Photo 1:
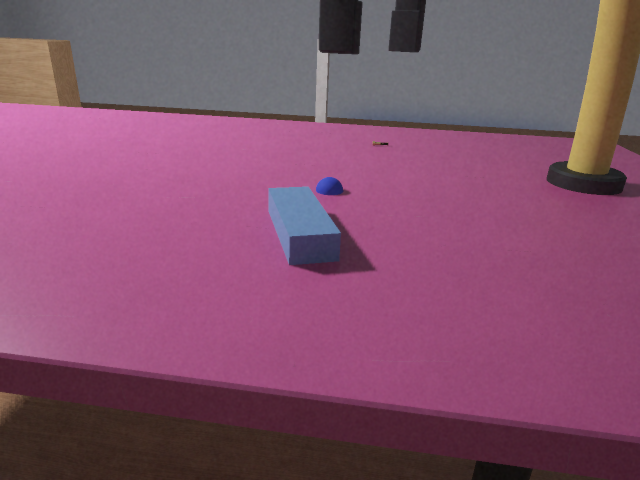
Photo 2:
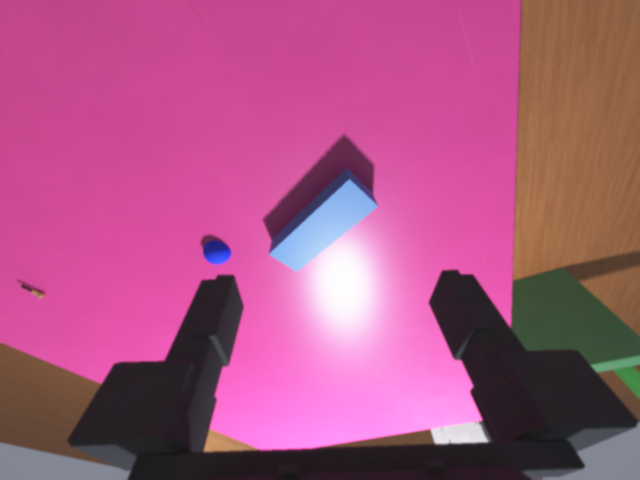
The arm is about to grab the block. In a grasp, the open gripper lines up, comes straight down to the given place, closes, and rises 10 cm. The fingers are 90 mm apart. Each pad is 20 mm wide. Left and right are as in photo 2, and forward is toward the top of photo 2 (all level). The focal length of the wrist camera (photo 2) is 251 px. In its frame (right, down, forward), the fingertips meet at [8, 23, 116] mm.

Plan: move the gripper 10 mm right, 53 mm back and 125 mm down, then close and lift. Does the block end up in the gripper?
No

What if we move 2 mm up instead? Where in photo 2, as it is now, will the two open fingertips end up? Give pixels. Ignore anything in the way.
[238, 295] and [435, 290]

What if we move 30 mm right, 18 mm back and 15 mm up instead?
[305, 340] and [498, 335]

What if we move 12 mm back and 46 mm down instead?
[260, 247] and [401, 245]

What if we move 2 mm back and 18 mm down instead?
[248, 266] and [419, 263]
